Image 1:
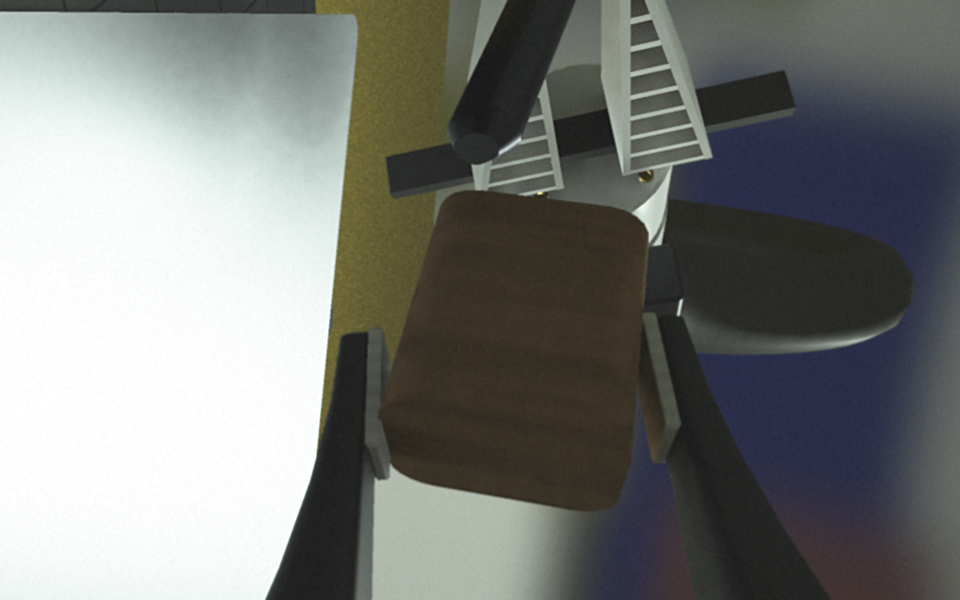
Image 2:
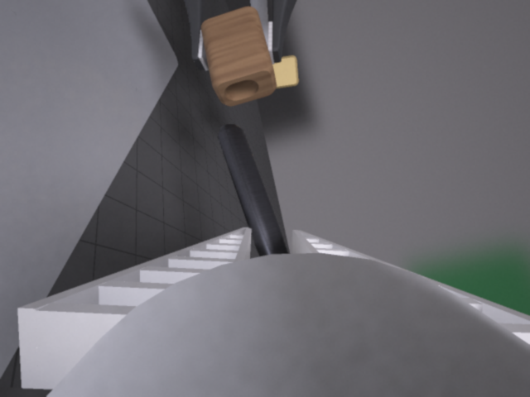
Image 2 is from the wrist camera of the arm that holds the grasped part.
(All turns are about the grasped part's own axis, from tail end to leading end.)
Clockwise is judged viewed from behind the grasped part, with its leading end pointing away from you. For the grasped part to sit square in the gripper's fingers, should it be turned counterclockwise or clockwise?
counterclockwise
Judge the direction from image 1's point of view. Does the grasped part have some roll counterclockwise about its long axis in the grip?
yes
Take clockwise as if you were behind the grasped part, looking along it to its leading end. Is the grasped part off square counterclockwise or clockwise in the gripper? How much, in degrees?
clockwise, 29.2 degrees
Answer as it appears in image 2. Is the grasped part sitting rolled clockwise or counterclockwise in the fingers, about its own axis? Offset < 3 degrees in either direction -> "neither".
clockwise
